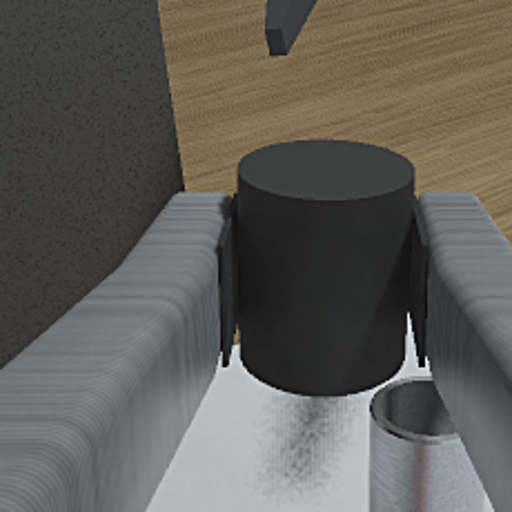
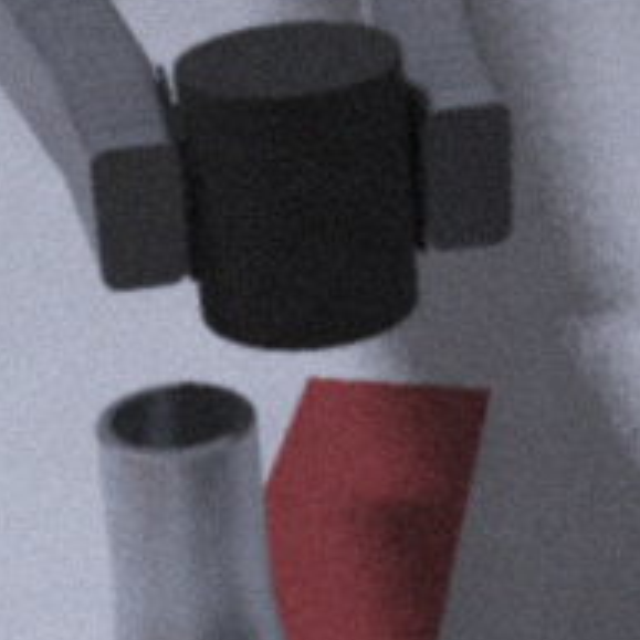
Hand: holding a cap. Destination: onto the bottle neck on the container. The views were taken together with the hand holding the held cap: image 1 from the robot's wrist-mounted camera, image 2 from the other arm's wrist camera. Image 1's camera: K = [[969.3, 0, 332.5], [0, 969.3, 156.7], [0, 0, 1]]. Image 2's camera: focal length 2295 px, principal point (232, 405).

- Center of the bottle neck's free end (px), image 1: (429, 406)
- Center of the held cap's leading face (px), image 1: (322, 351)
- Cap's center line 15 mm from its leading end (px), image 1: (324, 248)
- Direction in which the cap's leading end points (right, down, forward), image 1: [-0.02, 0.94, 0.33]
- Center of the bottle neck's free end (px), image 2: (175, 417)
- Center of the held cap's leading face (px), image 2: (309, 304)
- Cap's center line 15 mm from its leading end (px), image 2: (296, 165)
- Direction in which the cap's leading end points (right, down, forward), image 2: [0.10, 0.88, 0.46]
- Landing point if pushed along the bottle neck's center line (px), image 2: (315, 390)
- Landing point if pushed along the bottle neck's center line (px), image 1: (322, 414)
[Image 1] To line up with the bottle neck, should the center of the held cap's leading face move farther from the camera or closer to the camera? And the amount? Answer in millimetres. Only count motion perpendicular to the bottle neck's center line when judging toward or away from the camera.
2.8 mm farther
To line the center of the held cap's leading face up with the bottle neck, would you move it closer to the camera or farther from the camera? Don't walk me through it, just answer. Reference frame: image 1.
Farther
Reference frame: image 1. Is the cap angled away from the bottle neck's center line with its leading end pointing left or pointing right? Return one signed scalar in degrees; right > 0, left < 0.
-1
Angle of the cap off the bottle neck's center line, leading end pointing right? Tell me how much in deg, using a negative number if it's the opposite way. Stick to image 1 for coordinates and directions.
-1
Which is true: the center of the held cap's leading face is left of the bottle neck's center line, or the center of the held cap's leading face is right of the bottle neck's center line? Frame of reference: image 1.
Left
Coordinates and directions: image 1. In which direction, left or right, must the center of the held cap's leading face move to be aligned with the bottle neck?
Right
